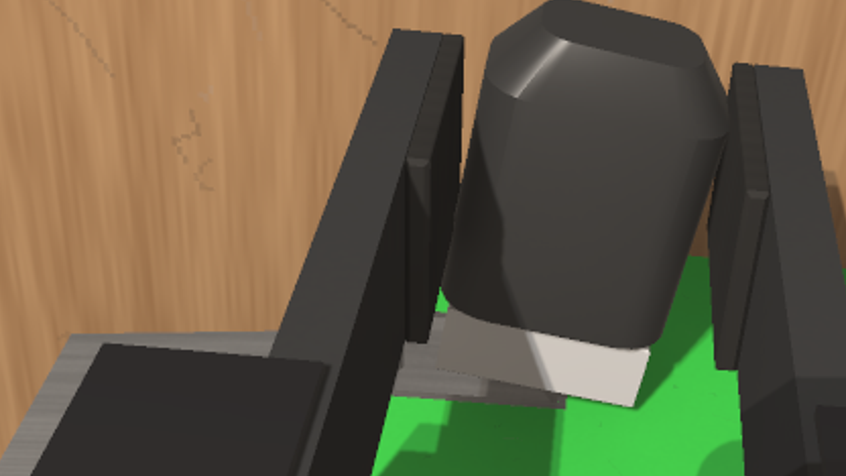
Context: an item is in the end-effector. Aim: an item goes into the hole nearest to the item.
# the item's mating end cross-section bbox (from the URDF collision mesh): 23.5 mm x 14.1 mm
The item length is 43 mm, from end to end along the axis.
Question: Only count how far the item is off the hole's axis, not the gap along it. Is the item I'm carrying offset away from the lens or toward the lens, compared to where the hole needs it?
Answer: It's offset toward the lens.

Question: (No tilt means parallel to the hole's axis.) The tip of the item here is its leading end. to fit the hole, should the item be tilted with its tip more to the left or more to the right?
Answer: right

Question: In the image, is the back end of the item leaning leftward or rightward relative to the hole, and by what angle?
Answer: Rightward, 8.3°

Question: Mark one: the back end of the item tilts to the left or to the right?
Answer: right

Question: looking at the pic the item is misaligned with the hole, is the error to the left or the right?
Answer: to the right

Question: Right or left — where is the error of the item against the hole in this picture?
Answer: Right

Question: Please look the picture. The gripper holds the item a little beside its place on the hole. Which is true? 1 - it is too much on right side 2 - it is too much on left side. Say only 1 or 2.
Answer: 1
